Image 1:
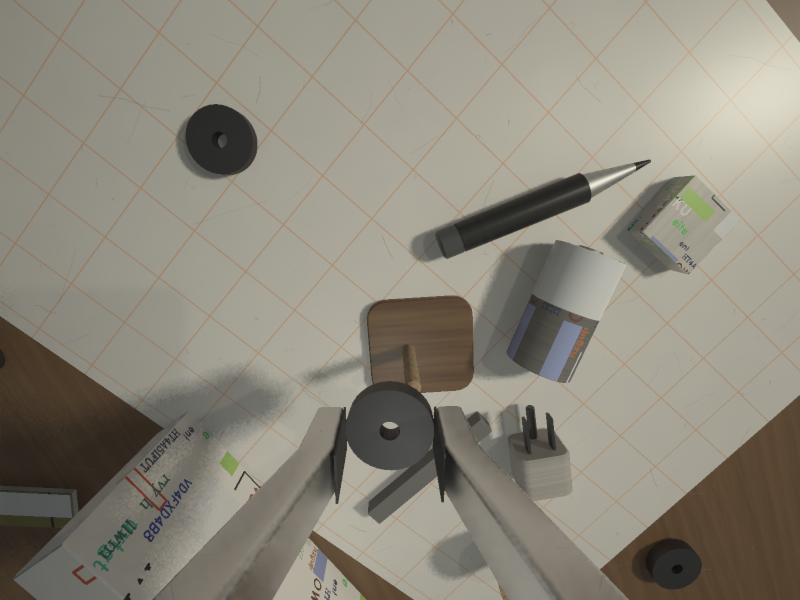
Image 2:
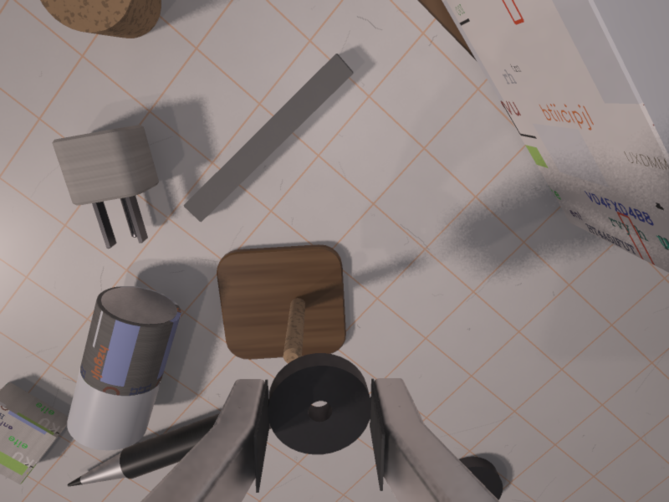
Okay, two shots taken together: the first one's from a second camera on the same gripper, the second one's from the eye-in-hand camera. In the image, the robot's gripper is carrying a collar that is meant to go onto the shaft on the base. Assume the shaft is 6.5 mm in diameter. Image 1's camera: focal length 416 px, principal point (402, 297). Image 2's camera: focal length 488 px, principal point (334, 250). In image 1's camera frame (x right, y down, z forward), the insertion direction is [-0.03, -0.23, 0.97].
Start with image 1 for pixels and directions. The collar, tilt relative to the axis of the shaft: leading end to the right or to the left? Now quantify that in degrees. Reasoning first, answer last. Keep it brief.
Leading end at (390, 419)
10 mm back along its center line: (389, 435)
If it were straight, that would be at (390, 435)
The difference has a component of 1.8 px to the left
At about 3.02 px/mm, that's 1.8 / 3.02 = 0.6 mm
Its rear end leans asin(0.6 / 10) = 3° that way, so its leading end points to the right
Answer: Right, 3°

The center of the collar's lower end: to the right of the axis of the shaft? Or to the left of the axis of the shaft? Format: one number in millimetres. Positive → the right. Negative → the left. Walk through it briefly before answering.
Leading end at (390, 419), shaft at (413, 389)
Gap along the axis ≈ 23.6 mm
Pushed straight on, it lands at (390, 390)
Its miss has a component of 22.6 px to the left
Scale that way ≈ 2.44 px/mm
Offset = 22.6 / 2.44 = 9.3 mm
Answer: -9.3

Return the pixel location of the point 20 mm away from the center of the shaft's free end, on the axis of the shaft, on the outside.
(416, 413)

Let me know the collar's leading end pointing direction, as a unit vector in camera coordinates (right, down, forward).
[0.03, -0.23, 0.97]

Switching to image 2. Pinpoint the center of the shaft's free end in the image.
(292, 358)

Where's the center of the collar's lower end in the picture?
(318, 396)

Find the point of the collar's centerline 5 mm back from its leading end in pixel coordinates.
(319, 406)

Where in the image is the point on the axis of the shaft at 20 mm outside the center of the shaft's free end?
(288, 391)

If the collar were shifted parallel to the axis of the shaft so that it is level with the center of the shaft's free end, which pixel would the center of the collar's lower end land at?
(318, 356)
